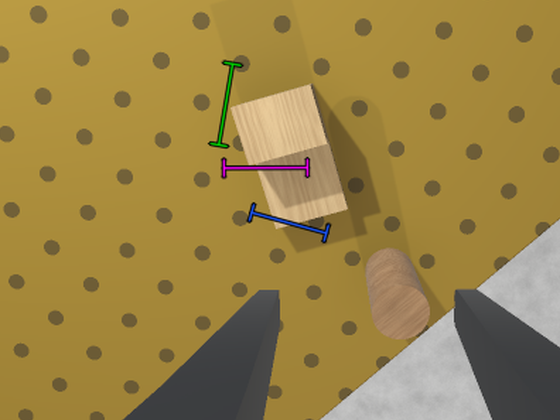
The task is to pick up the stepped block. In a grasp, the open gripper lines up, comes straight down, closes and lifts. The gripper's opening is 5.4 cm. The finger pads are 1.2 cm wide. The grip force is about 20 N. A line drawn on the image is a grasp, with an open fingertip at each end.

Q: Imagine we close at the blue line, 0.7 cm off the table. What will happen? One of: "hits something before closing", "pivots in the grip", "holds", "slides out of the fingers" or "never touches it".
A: slides out of the fingers
